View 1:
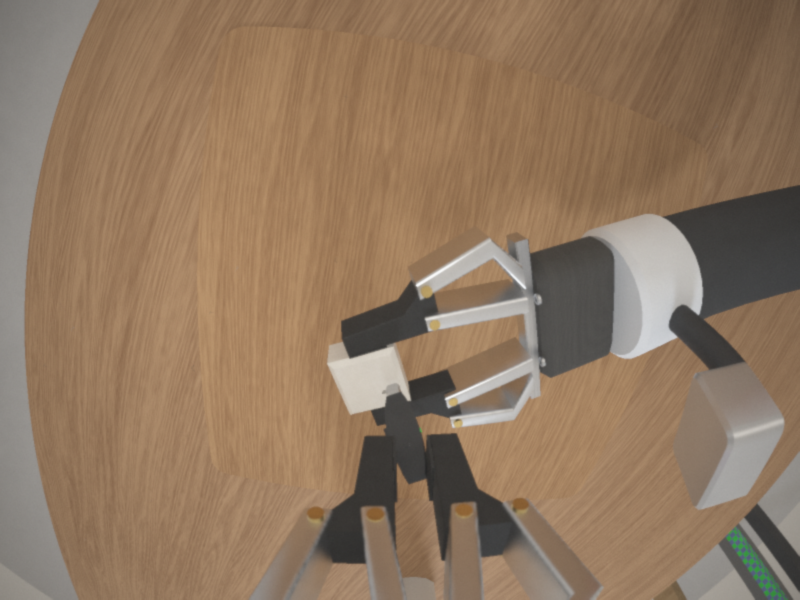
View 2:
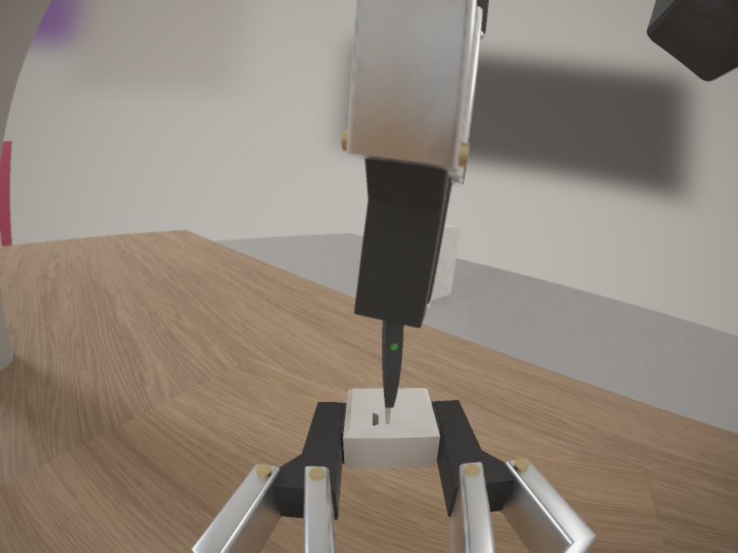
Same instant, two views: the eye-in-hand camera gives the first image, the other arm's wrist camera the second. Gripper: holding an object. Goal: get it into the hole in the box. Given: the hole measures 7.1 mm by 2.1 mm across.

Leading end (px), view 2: (387, 419)
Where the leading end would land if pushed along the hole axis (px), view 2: (387, 422)
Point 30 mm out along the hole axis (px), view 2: (376, 336)
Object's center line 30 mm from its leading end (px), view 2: (391, 339)
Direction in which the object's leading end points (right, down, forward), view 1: [-0.17, -0.41, 0.90]
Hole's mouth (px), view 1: (389, 390)
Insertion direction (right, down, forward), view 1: [-0.09, -0.44, 0.89]
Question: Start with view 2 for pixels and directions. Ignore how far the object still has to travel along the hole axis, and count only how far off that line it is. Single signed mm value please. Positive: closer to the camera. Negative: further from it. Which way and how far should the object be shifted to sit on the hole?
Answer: -2
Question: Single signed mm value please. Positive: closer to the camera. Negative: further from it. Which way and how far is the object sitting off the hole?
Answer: 2
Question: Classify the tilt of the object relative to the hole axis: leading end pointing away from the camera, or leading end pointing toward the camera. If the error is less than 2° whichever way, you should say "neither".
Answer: Away
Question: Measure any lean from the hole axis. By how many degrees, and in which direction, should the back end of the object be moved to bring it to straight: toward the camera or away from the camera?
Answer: 5°, away from the camera
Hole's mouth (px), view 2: (375, 419)
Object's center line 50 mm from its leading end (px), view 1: (415, 473)
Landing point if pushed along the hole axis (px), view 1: (391, 383)
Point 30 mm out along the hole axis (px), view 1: (394, 440)
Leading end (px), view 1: (391, 385)
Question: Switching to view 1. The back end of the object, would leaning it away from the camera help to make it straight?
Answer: Yes
